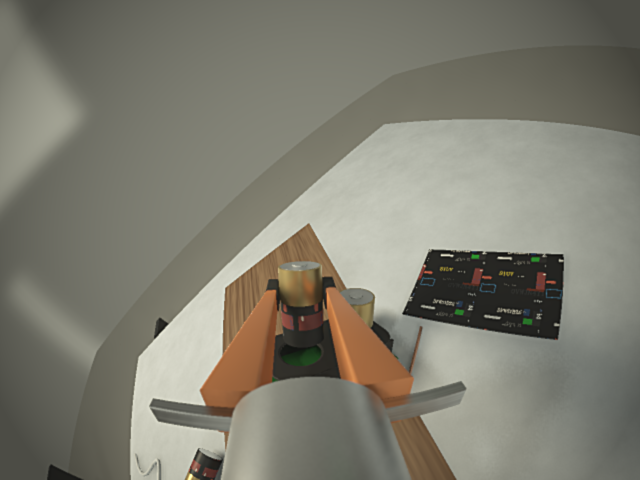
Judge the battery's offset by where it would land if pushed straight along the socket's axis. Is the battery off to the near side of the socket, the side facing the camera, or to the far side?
far
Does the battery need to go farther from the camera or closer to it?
Closer to the camera, by 3 mm.
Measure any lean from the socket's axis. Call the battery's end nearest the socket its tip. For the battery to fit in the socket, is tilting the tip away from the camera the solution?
Yes
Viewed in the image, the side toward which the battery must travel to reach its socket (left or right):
Left
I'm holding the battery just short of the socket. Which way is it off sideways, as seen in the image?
Right.
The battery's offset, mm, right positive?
3 mm
